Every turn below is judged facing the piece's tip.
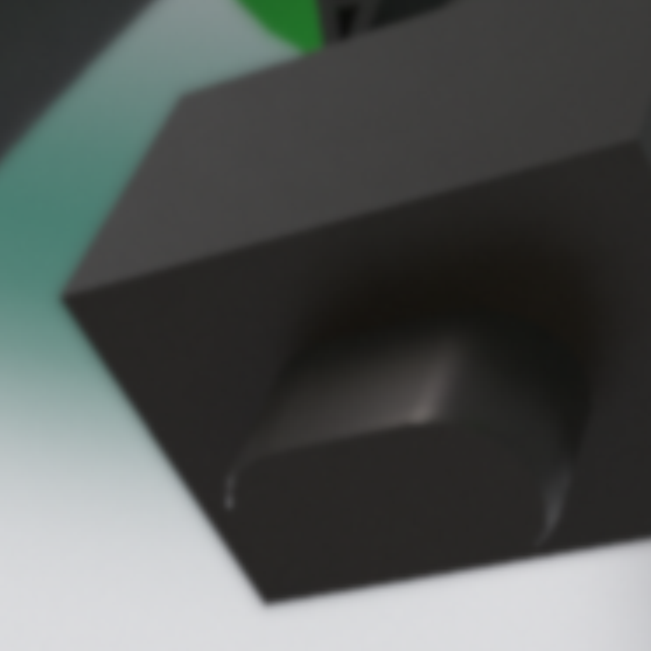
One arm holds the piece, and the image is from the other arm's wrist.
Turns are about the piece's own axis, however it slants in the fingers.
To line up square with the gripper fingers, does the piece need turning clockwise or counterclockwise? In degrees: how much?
clockwise, 9°
